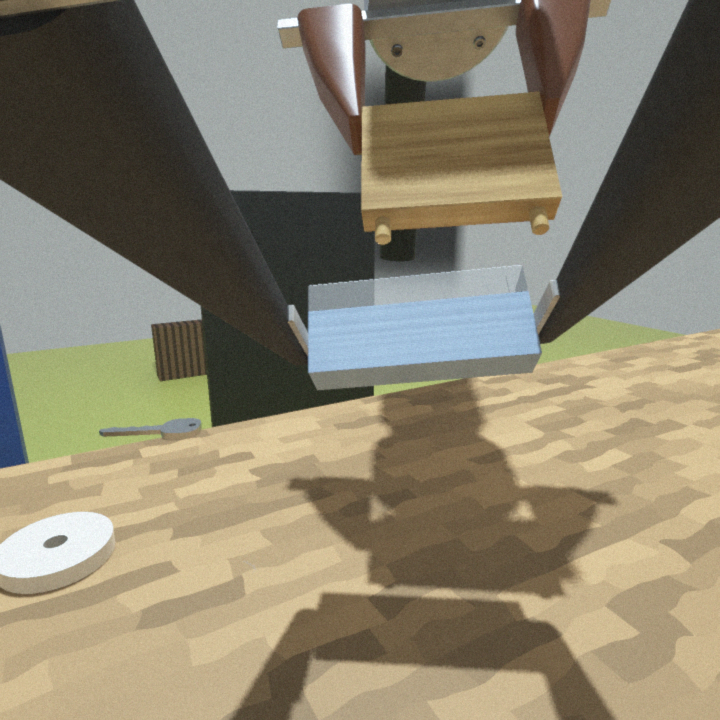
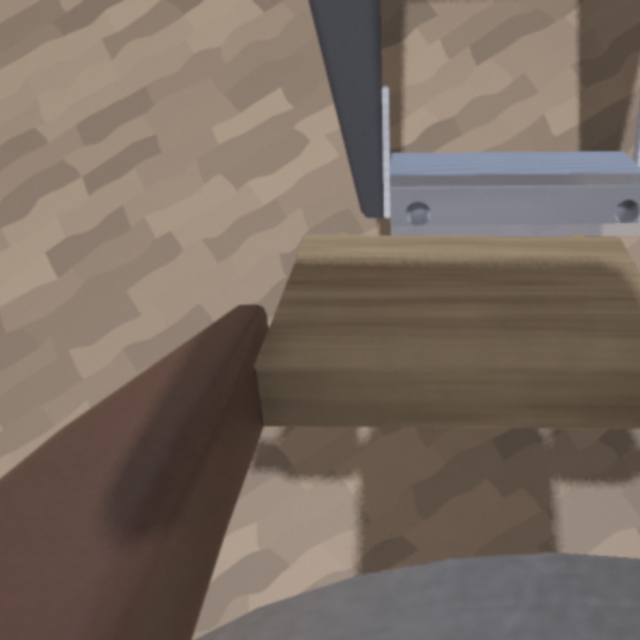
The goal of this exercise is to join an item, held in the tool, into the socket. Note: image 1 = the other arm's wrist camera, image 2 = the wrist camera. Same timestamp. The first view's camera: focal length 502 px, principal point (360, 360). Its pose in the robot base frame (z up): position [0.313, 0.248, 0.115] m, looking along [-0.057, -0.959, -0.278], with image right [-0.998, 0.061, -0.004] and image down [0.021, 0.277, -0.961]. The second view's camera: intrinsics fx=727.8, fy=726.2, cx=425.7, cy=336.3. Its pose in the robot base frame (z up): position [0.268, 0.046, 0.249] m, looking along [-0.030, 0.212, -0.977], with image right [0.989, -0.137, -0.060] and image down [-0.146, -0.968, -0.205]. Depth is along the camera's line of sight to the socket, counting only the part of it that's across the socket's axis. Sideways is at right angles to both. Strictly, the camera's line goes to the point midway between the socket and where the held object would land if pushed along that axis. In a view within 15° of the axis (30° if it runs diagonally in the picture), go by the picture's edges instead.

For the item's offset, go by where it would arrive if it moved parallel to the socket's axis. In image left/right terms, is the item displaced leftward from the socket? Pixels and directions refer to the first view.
No

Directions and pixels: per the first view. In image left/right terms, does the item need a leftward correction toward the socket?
Yes

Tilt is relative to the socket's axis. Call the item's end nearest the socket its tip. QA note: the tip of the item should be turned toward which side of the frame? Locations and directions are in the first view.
Right

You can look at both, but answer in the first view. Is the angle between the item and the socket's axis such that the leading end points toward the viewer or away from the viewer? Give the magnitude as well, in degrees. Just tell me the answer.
toward, 1°
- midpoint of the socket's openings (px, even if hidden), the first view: (413, 286)
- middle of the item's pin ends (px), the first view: (460, 235)
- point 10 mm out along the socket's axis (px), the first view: (410, 258)
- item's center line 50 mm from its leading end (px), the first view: (449, 121)
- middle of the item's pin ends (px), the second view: (460, 243)
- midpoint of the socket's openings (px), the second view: (523, 212)
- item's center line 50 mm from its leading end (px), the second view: (472, 380)
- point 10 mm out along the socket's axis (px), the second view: (531, 229)
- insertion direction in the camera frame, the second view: [-0.05, -0.49, 0.87]
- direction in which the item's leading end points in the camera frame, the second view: [0.01, -0.50, 0.86]
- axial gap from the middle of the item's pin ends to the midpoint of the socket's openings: 16.7 mm
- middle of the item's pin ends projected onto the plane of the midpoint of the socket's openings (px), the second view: (453, 214)
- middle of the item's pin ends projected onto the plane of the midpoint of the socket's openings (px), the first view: (468, 282)
